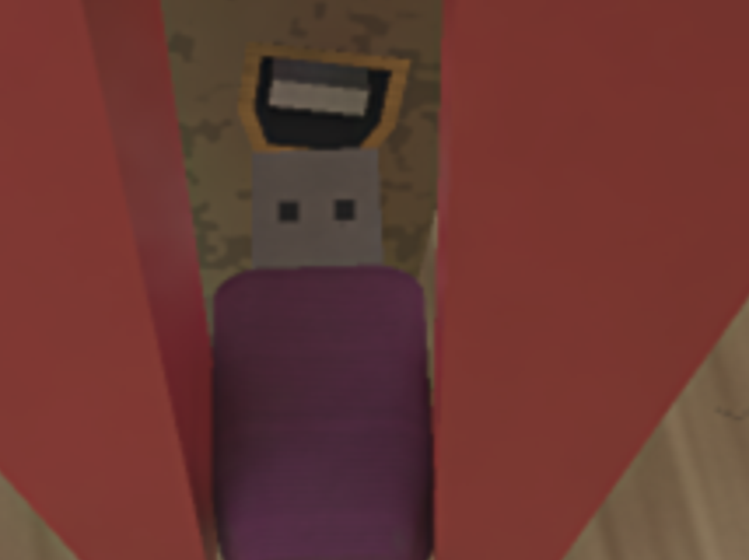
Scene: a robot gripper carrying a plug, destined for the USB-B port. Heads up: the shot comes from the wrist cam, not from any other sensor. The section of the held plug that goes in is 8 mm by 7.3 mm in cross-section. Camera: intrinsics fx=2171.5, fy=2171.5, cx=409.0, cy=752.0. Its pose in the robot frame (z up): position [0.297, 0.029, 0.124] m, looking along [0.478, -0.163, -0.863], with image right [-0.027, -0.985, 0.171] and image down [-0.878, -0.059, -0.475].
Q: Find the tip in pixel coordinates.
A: [317, 190]

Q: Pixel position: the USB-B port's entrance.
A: [318, 106]

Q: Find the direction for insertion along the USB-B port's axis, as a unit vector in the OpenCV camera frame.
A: [-0.03, -0.88, 0.48]

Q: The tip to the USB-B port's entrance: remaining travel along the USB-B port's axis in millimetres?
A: 7.2 mm

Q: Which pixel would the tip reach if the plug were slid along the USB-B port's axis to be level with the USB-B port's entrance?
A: [316, 109]

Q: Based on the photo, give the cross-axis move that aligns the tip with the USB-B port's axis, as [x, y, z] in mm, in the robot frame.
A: [0.0, -0.1, 0.2]

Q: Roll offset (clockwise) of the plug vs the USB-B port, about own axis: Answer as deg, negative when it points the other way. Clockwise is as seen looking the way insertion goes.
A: -9.8

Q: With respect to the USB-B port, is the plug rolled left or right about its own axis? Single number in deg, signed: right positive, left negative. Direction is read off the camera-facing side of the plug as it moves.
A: -9.8

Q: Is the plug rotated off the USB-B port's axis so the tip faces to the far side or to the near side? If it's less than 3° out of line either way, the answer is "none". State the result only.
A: Far side

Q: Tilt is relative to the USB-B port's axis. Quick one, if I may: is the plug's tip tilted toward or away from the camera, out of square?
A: Away

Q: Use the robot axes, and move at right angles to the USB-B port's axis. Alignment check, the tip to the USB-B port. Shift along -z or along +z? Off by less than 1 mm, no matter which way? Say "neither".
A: neither

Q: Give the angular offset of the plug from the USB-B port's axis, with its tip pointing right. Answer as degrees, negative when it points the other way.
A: -0.7

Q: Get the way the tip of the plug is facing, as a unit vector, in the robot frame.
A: [1.00, 0.00, -0.07]
